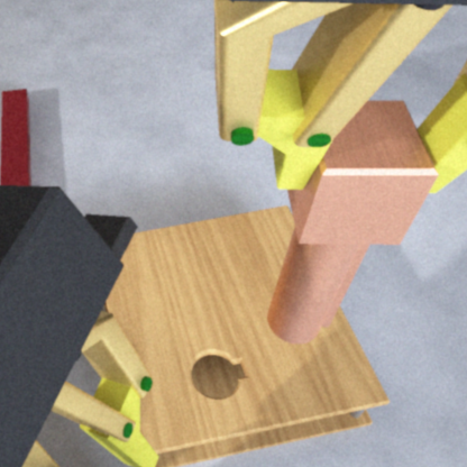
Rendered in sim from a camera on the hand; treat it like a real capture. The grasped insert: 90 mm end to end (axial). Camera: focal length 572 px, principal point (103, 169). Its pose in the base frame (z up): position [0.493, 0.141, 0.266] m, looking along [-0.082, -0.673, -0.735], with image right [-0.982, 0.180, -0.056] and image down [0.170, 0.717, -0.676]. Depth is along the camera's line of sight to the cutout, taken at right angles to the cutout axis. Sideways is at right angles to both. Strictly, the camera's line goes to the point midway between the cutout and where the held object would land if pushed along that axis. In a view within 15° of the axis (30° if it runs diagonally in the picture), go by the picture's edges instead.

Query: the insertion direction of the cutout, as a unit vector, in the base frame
[0.00, 0.00, -1.00]

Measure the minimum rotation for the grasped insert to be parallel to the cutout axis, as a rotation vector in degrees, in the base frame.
[0, 0, 0]

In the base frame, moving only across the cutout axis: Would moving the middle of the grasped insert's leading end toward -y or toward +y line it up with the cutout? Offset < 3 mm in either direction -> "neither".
-y

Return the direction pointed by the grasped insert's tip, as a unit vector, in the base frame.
[0.00, 0.00, -1.00]

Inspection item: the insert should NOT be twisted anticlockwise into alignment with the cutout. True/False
False

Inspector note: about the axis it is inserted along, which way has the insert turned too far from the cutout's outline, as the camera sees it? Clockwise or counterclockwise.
clockwise

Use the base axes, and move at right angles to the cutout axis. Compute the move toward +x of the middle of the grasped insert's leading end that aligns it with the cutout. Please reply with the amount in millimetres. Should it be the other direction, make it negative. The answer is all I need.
19.7

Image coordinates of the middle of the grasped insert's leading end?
(292, 321)

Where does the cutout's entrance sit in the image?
(215, 373)

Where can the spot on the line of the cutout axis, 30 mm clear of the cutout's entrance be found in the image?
(222, 341)

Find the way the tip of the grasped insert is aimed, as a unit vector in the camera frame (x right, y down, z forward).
[0.06, 0.68, 0.73]

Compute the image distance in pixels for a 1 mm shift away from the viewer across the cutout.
2.2

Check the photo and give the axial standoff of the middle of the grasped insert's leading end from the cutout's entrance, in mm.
54.9

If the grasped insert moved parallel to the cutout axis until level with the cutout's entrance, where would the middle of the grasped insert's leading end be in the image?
(268, 384)
